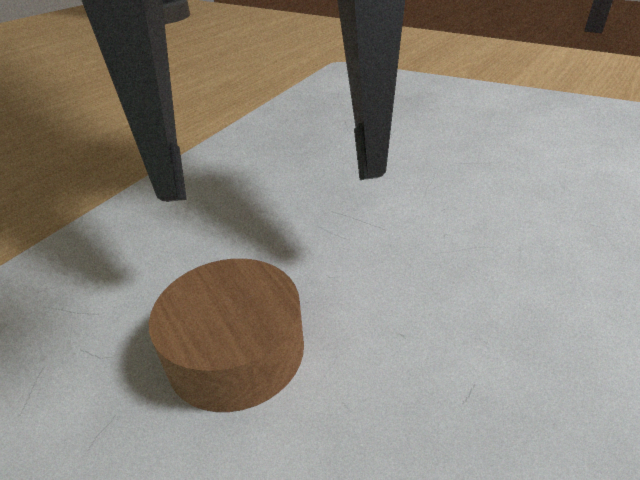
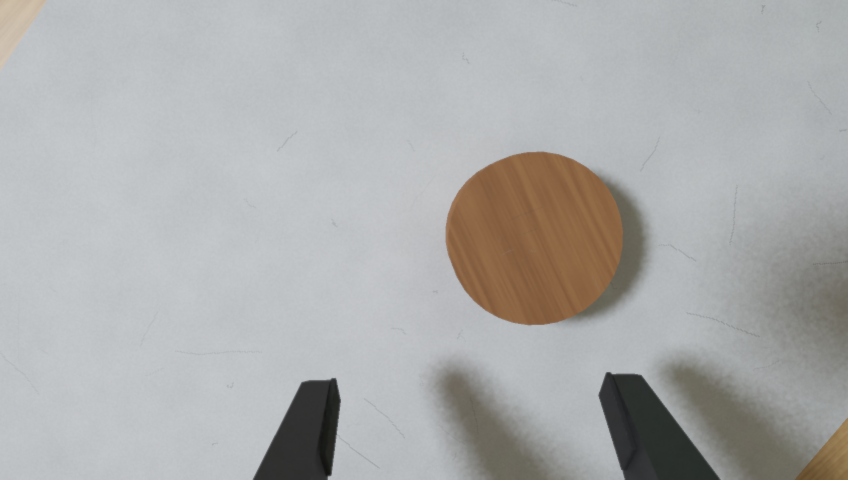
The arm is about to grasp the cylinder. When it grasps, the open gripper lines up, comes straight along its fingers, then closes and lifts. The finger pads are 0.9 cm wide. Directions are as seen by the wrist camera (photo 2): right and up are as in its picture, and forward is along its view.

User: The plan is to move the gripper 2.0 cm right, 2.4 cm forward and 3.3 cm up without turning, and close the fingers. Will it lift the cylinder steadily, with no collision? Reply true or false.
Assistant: true
